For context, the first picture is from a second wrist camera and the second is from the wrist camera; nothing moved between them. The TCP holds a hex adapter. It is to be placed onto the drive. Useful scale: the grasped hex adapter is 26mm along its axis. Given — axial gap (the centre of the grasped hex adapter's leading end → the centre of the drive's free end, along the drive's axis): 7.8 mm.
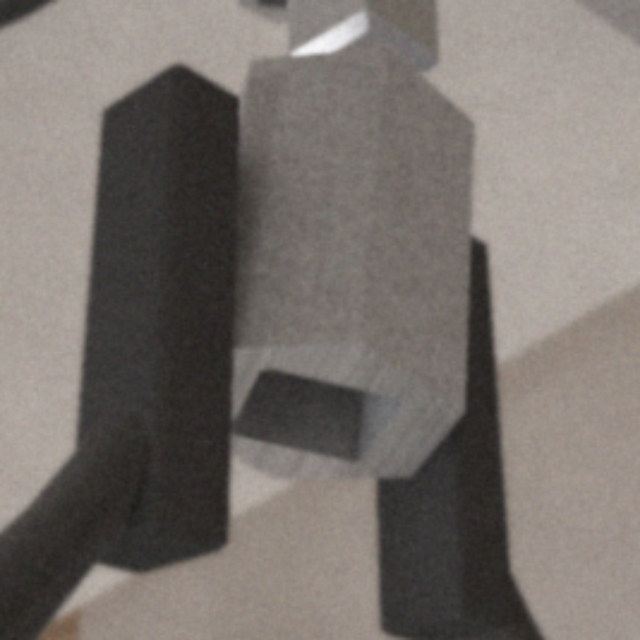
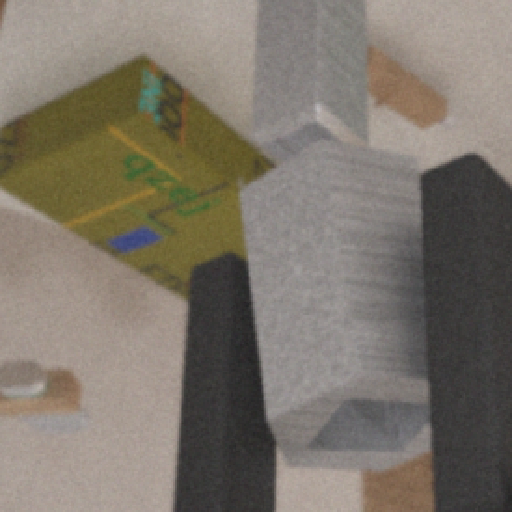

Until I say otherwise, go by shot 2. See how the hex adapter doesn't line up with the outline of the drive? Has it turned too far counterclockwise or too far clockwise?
counterclockwise
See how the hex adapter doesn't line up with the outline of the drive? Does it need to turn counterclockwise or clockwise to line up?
clockwise
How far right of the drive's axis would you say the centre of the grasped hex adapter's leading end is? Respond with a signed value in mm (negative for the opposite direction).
2.6
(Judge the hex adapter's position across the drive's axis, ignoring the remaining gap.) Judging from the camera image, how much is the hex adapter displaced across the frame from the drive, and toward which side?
2.6 mm toward the right
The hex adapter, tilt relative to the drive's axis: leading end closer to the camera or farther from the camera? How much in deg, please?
5° farther
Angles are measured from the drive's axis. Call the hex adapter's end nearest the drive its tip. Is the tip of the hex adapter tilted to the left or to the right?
The tip is tilted to the left.
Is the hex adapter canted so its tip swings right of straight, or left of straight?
Left
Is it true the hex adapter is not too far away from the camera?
Yes
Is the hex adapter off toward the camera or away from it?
toward
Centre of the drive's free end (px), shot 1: x=364, y=70
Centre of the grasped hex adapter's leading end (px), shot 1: x=344, y=131
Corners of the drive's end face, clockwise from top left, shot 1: x=297, y=69, x=368, y=27, x=430, y=71, x=360, y=109
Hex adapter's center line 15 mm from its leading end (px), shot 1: x=328, y=285
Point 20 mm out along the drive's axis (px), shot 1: x=369, y=282
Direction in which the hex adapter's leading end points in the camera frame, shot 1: [0.09, -0.83, 0.55]
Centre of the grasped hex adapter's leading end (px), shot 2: x=334, y=203
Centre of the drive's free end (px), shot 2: x=310, y=150
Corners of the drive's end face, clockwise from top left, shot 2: x=258, y=146, x=316, y=118, x=360, y=155, x=304, y=180
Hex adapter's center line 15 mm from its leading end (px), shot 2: x=356, y=324
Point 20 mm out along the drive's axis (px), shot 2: x=307, y=313
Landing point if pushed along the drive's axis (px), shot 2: x=334, y=142
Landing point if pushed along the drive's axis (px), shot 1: x=343, y=52
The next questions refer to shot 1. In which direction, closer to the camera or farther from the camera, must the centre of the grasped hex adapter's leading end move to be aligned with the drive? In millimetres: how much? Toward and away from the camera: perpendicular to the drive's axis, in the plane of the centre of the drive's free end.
2.5 mm farther
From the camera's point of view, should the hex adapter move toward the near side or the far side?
Toward the far side.
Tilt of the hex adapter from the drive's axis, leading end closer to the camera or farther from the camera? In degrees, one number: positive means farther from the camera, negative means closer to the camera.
8
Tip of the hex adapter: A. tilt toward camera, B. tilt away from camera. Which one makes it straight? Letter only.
A
